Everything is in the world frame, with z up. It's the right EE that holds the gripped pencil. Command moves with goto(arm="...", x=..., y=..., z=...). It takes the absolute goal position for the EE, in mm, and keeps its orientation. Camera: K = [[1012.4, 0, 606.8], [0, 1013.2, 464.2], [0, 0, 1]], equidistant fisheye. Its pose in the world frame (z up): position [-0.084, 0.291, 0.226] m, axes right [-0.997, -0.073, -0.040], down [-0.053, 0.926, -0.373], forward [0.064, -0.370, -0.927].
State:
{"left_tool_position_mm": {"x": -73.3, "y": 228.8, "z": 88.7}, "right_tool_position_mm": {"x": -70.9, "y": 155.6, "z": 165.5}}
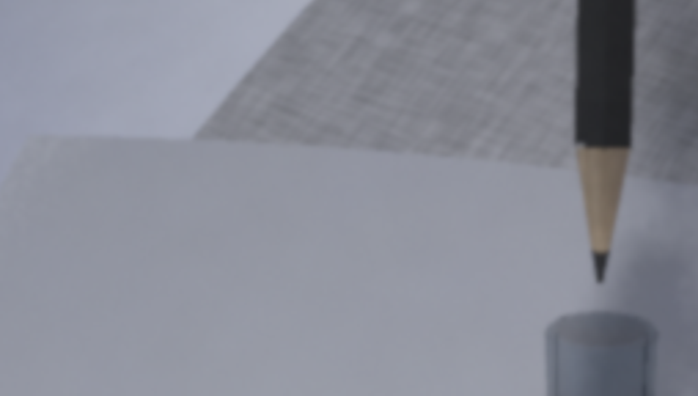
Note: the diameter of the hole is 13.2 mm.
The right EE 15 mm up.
goto(arm="right", x=-70.9, y=155.6, z=180.5)
